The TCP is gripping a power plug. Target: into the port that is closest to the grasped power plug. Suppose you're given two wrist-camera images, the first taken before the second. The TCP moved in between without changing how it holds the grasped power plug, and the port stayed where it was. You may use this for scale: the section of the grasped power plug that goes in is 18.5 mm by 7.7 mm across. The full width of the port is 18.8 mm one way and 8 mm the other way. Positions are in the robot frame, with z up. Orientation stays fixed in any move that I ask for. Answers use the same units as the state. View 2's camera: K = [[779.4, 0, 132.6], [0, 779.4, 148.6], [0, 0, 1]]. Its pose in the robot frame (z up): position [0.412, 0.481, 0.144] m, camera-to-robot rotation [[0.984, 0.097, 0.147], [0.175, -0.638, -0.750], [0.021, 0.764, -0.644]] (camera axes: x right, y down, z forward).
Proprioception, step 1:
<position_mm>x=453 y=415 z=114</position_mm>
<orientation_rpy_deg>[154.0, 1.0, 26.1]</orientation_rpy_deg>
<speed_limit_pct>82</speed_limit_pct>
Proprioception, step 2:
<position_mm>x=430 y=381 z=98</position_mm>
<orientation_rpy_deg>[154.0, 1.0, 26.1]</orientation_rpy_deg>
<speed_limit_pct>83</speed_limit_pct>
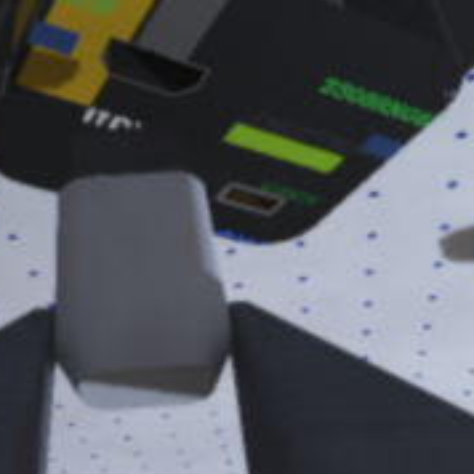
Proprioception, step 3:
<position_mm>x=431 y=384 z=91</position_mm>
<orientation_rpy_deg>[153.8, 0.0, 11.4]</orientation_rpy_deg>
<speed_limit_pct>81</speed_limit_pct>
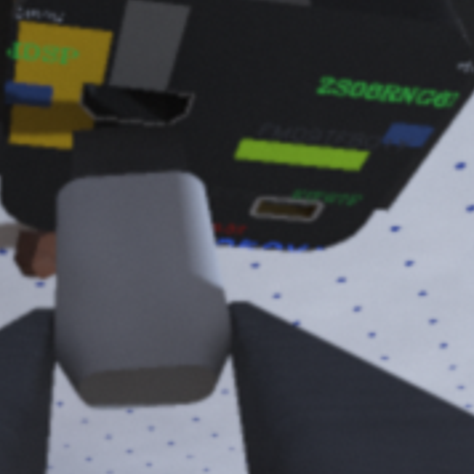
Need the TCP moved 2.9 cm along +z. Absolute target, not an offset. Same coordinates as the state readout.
x=431 y=384 z=120
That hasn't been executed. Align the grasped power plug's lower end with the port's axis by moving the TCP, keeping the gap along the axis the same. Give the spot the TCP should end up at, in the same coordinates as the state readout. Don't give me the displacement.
x=432 y=387 z=91
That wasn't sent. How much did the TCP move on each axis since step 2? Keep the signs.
x=1 y=3 z=-7
